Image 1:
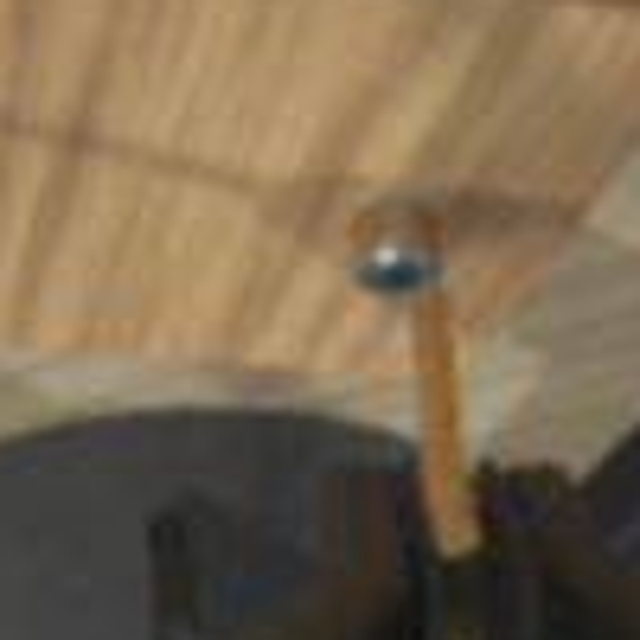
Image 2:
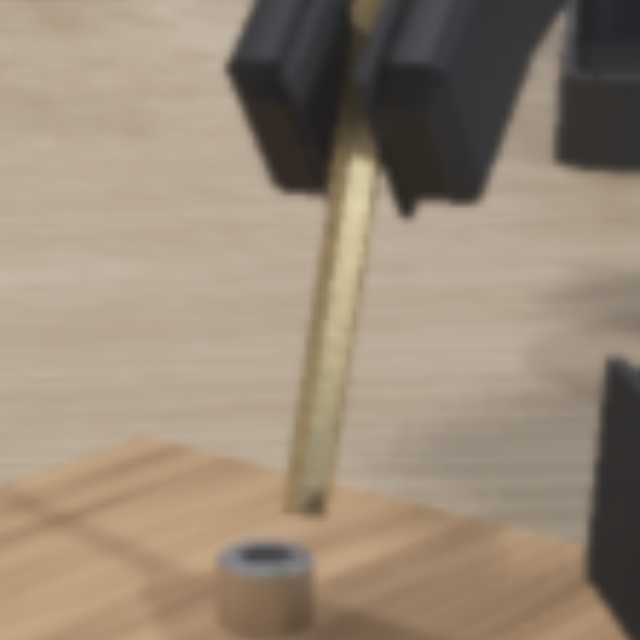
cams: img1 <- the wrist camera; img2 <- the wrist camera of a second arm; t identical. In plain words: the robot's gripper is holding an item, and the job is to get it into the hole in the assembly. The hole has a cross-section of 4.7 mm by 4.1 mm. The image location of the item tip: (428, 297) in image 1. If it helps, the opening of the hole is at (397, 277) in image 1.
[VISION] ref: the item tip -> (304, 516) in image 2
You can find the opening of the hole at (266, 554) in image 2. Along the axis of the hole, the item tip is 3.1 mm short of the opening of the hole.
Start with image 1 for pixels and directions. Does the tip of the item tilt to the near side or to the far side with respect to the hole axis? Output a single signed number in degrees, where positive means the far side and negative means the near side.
21
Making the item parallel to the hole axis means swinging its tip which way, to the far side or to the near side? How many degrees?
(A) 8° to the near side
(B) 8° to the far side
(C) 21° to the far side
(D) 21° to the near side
D
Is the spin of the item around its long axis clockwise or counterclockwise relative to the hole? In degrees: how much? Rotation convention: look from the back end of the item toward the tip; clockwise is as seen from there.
Can't tell exactly from this view: probably between 10° counterclockwise and 71° counterclockwise. I'd look again from closer, or from another side.
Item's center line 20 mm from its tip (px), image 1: (443, 462)
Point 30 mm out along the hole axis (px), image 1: (414, 596)
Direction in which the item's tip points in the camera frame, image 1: [0.00, -0.78, 0.63]
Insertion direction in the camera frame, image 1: [-0.02, -0.95, 0.31]
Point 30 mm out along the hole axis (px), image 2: (272, 190)
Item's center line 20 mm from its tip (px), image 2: (340, 273)
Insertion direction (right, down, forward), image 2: [0.03, 0.94, 0.35]
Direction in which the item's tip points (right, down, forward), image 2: [-0.14, 0.99, 0.04]
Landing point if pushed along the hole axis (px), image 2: (303, 551)
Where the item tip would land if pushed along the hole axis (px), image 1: (426, 265)
